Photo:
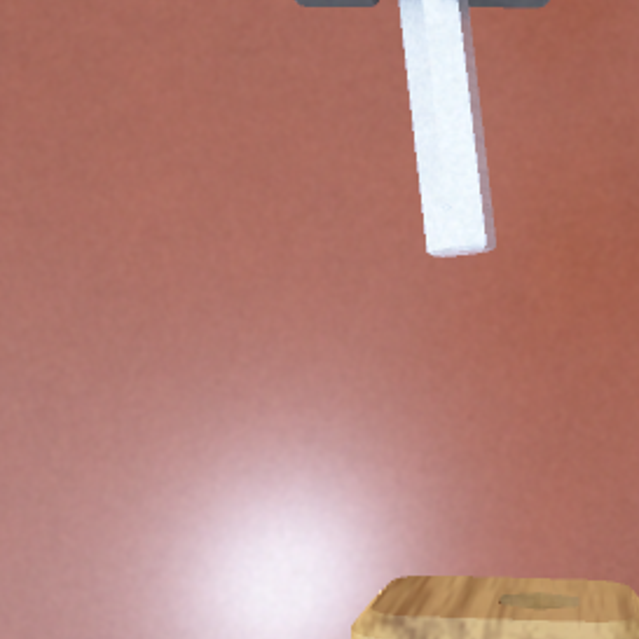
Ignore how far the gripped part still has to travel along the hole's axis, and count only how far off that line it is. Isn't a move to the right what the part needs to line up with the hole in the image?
Yes

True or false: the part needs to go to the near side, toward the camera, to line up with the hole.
True

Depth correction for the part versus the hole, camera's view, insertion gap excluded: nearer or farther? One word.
nearer

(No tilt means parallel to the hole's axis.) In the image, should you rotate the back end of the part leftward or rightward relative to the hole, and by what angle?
Rightward, 8°

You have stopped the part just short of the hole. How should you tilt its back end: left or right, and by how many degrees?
Right, 8°

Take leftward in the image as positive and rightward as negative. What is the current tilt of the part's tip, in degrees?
-8°
